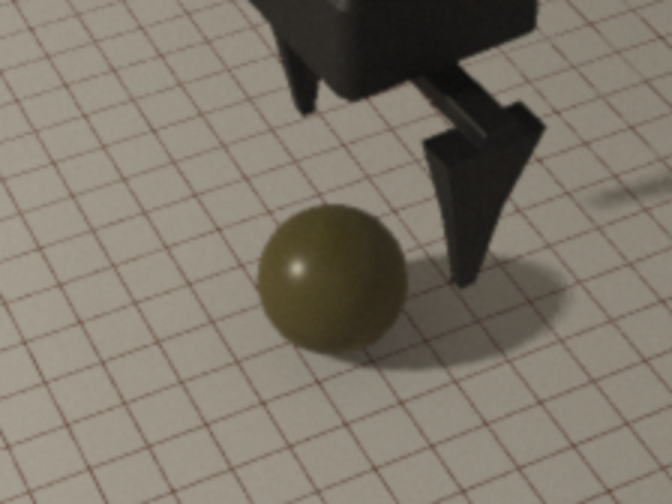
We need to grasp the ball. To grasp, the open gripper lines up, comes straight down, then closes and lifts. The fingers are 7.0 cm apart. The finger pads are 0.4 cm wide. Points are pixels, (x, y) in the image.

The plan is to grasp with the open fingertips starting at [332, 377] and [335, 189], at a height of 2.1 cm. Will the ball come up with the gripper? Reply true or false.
true
